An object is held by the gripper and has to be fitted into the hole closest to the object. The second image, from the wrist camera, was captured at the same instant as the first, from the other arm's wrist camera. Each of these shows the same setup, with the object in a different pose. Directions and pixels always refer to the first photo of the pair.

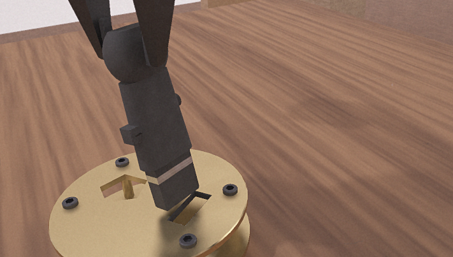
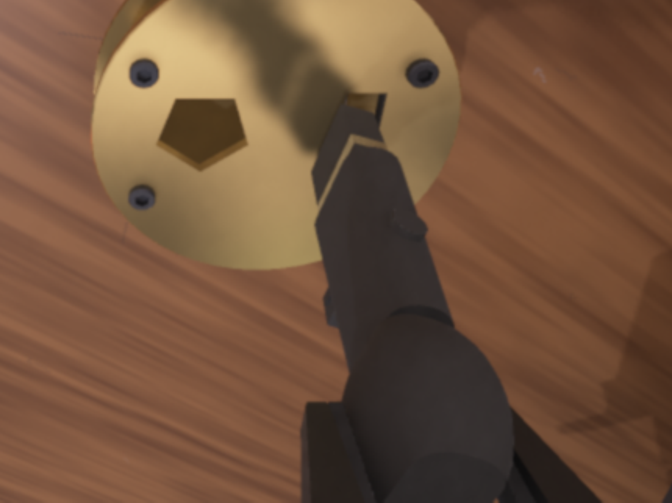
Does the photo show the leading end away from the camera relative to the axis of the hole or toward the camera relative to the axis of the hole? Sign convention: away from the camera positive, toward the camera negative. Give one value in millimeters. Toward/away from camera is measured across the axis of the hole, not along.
3.3
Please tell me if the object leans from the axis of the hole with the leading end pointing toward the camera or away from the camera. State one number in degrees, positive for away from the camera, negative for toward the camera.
-7
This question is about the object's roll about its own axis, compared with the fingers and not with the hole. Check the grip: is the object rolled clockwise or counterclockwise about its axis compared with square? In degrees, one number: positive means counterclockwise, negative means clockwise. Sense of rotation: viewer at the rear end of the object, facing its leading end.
-12
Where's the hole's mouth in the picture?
(190, 207)
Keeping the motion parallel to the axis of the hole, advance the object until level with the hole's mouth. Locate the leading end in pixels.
(179, 204)
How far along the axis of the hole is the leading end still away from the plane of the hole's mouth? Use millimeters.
3.3 mm

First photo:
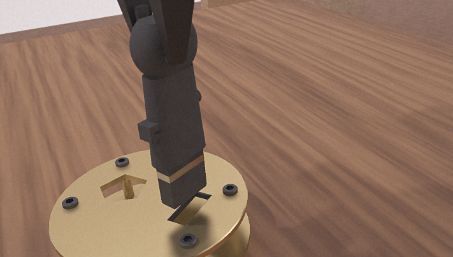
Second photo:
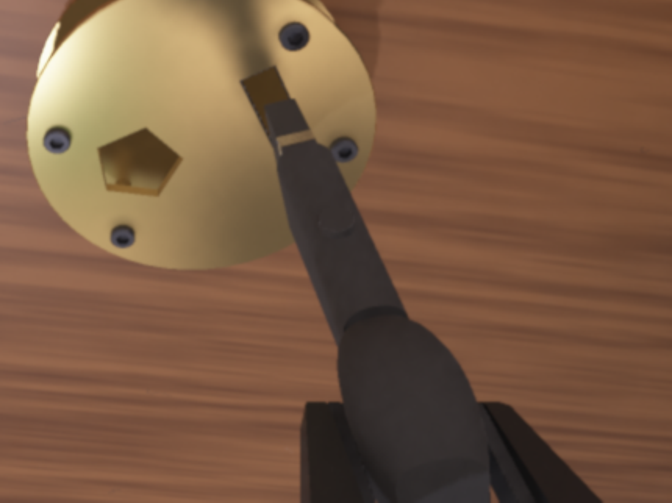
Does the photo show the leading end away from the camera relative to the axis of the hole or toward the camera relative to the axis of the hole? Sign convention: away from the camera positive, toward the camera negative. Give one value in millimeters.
-1.7
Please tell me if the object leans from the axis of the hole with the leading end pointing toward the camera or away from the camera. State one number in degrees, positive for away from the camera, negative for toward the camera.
0
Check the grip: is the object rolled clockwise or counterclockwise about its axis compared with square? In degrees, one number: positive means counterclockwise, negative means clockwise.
16
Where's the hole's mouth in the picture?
(190, 207)
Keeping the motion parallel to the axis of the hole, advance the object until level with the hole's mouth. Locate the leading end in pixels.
(187, 210)
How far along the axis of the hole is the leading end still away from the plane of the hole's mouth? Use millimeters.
8.0 mm
